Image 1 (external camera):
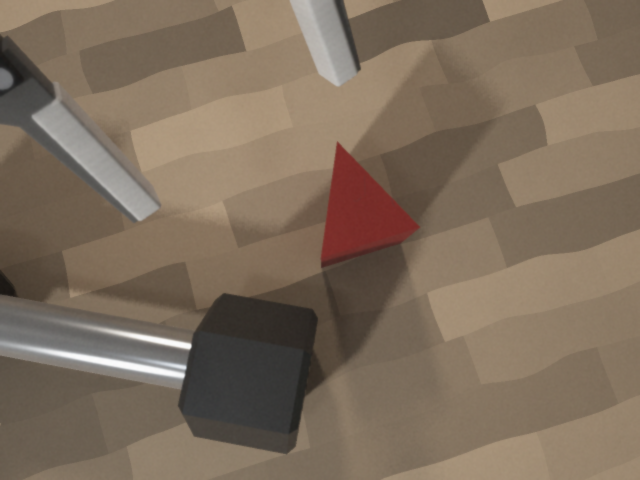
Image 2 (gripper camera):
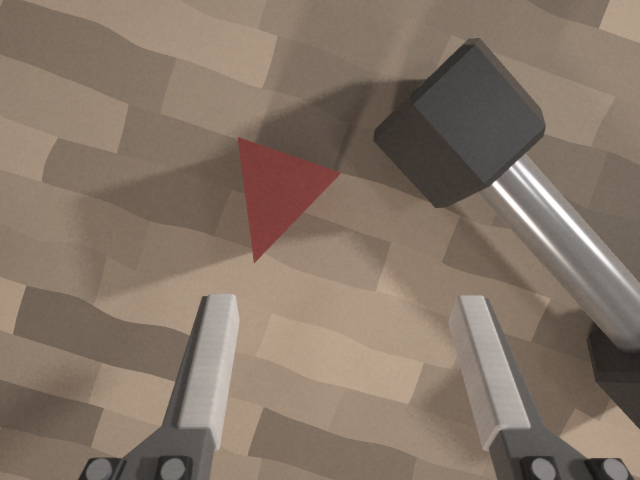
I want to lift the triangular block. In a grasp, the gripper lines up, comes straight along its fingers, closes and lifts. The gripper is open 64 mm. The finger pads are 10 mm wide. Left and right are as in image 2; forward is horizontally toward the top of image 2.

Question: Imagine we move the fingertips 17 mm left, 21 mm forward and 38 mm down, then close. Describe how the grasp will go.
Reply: It slips out of the fingers as they lift.

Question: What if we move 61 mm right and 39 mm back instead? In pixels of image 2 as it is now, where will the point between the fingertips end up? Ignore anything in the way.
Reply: (540, 430)

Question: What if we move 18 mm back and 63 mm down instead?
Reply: (334, 310)
